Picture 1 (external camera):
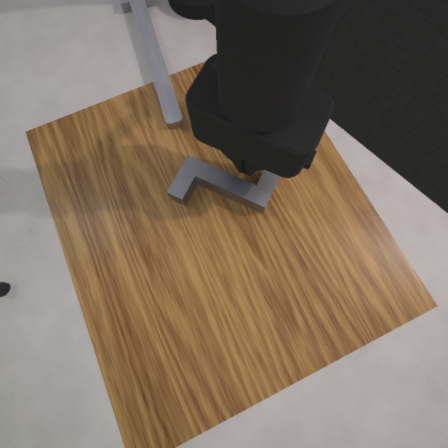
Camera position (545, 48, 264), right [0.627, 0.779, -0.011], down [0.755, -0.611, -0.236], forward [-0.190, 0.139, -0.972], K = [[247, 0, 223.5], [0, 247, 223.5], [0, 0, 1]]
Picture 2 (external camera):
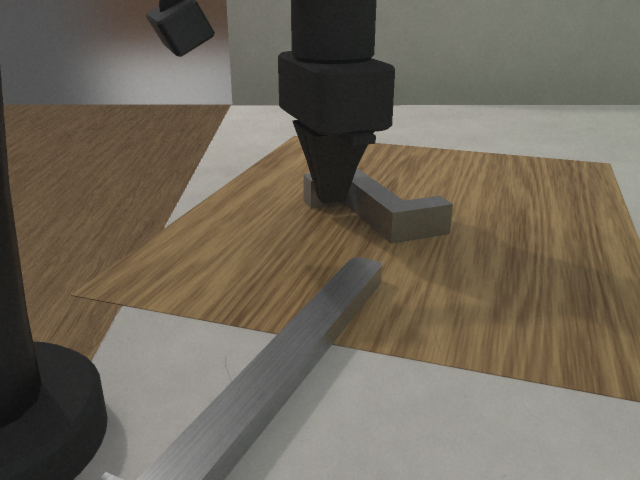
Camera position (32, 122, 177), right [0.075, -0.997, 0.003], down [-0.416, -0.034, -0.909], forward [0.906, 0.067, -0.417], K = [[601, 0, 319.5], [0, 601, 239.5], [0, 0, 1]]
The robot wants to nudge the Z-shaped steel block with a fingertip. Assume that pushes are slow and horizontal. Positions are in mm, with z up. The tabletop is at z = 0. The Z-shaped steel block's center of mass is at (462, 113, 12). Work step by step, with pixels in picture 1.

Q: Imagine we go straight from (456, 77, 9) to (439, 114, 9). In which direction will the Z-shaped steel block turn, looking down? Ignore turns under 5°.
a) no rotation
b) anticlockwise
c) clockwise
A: Center of mass: (225, 184)
Path: (196, 201) to (213, 170)
Looking along the push, its line passes 20 mm left of the center of mass.
Pushing on the left turns it clockwise.
Answer: c
